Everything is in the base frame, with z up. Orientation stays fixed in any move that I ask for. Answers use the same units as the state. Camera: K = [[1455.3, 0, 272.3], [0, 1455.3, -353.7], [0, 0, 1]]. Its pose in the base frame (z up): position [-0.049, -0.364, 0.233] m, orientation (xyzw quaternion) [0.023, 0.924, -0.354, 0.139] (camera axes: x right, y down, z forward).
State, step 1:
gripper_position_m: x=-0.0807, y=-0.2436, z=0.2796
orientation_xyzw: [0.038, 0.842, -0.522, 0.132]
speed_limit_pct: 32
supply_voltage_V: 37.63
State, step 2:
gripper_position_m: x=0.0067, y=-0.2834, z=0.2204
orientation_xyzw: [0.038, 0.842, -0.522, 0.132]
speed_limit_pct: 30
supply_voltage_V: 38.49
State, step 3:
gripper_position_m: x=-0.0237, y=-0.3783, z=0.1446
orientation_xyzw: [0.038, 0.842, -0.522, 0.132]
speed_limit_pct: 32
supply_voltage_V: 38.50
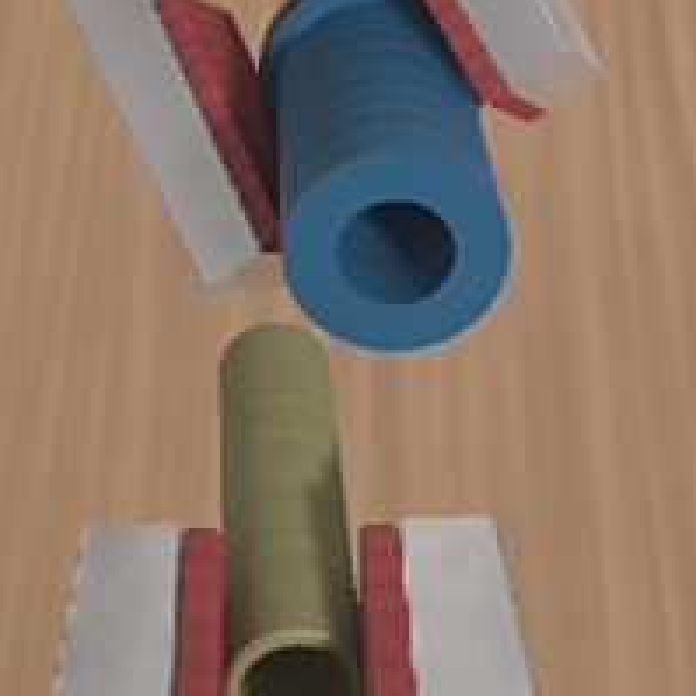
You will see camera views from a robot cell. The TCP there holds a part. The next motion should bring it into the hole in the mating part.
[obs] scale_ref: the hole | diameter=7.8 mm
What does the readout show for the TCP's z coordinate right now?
0.1446

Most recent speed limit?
32%

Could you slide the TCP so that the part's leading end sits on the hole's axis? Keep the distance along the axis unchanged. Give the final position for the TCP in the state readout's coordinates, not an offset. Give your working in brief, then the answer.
Now at x=-0.0237, y=-0.3783, z=0.1446
Move by x=-0.0091, y=-0.0048, z=0.0039
x: -0.0237 - 0.0091 = -0.0328
y: -0.3783 - 0.0048 = -0.3831
z: 0.1446 + 0.0039 = 0.1485
=> x=-0.0328, y=-0.3831, z=0.1485

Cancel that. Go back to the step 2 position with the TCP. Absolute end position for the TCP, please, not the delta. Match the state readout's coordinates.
x=0.0067, y=-0.2834, z=0.2204
